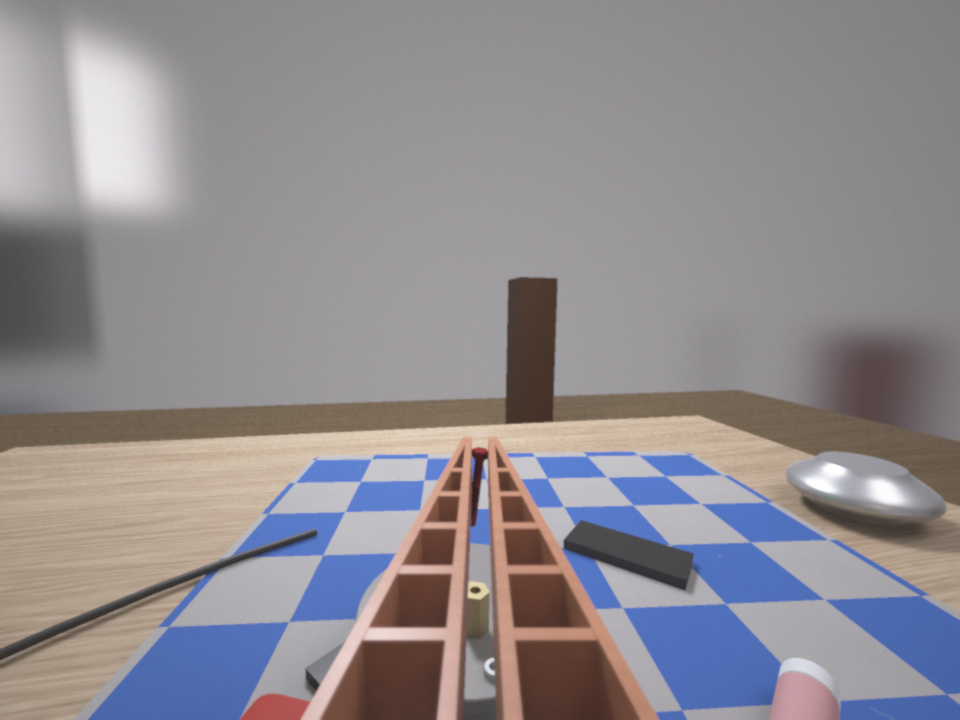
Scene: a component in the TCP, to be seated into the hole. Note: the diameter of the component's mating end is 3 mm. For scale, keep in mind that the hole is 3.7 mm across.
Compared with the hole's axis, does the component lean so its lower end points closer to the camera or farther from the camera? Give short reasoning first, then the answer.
Lower end at (471, 524)
20 mm back along its center line: (478, 466)
If it were straight, that would be at (472, 464)
The difference has a component of 1.4 px closer to the camera
At about 1.18 px/mm, that's 1.4 / 1.18 = 1.2 mm
Its upper end leans asin(1.2 / 20) = 3° that way, so its lower end points farther from the camera
=> Farther
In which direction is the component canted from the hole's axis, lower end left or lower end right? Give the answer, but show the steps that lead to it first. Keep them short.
Lower end at (471, 524)
20 mm back along its center line: (478, 466)
If it were straight, that would be at (472, 464)
The difference has a component of 6.5 px right
At about 3.17 px/mm, that's 6.5 / 3.17 = 2.1 mm
Its upper end leans asin(2.1 / 20) = 6° that way, so its lower end points left
=> Left
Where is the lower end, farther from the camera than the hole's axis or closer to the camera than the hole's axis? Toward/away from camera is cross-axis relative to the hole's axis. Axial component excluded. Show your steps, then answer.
Lower end at (471, 524), hole at (475, 590)
Gap along the axis ≈ 23.7 mm
Pushed straight in, it lands at (470, 592)
Its miss has a component of 2.4 px closer to the camera
Scale that way ≈ 2.02 px/mm
Offset = 2.4 / 2.02 = 1.2 mm
=> Closer
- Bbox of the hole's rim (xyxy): [469, 586, 480, 593]
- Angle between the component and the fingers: 90°
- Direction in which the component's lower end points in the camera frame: [-0.12, 0.98, 0.18]
